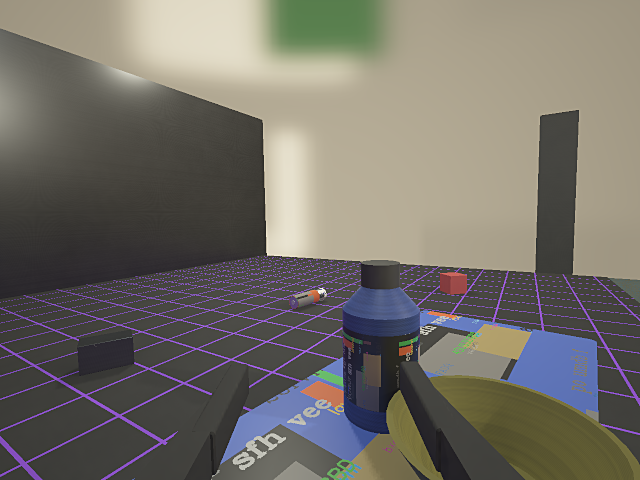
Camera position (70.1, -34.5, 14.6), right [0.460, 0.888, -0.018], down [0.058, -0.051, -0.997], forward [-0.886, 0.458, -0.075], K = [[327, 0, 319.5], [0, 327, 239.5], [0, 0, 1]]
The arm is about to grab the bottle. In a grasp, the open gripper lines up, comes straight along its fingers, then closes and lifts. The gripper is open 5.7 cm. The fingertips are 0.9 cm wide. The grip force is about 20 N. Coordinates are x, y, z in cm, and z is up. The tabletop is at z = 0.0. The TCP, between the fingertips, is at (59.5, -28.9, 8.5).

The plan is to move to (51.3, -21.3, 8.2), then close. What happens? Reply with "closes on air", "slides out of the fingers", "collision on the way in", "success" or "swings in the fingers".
collision on the way in
